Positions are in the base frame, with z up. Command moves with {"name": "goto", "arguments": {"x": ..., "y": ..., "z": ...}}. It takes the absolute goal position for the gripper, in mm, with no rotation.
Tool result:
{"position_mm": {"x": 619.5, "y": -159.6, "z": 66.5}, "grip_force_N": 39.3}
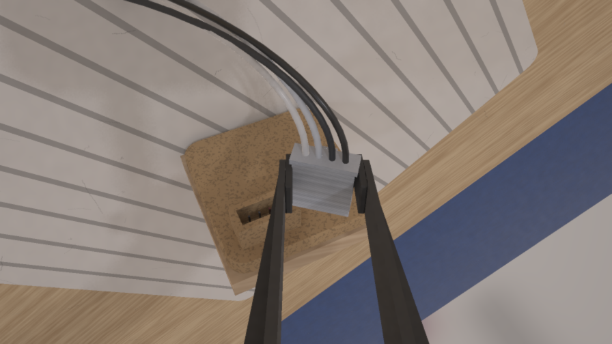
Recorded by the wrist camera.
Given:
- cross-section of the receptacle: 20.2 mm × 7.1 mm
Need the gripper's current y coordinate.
-159.6

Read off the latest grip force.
39.3 N
